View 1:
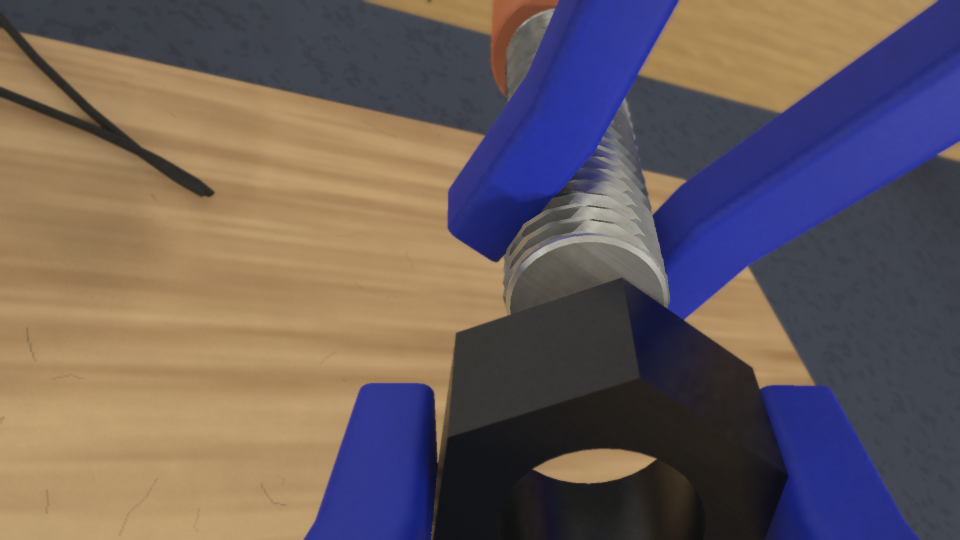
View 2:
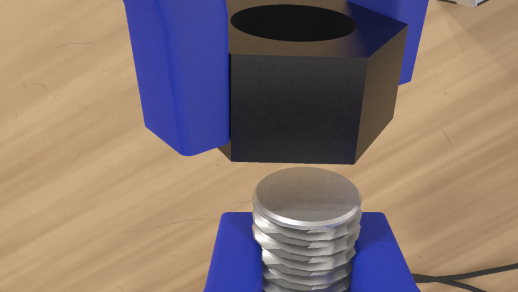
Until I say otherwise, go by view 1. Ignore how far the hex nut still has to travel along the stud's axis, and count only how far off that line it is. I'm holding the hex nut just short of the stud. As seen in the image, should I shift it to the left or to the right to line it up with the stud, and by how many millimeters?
To the right, 1.2 mm
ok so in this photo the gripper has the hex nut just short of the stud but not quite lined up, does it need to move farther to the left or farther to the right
farther to the right
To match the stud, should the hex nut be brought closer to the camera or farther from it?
Closer
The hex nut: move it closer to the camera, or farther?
Closer
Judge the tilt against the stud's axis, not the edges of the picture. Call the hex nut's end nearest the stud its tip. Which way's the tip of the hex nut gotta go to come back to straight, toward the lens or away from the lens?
Toward
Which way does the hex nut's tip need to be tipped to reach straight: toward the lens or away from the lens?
Toward the lens, by 2°.
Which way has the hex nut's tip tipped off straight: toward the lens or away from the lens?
Away from the lens, by 2°.
